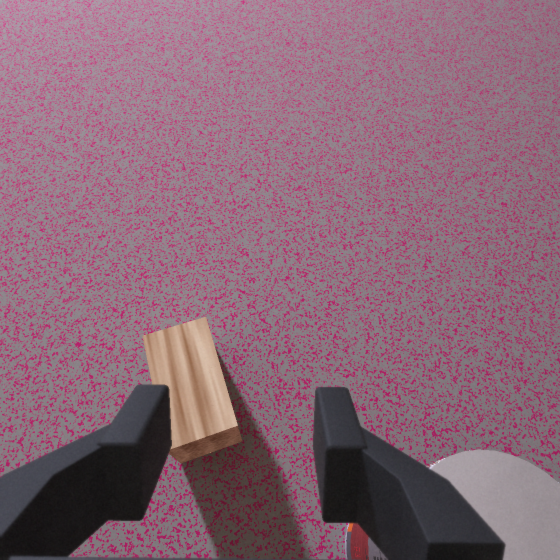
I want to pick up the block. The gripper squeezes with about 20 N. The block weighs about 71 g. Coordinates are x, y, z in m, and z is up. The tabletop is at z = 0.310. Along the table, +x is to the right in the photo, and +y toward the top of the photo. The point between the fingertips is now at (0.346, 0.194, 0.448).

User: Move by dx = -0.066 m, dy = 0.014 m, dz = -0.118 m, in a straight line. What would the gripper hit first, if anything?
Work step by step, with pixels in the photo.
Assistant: Path of the gripper's tip: (242, 417) to (141, 441)
Height above the table: 0.138 m to 0.020 m
After 0.109 m, a finger hits the block at (199, 438).
Answer: The block
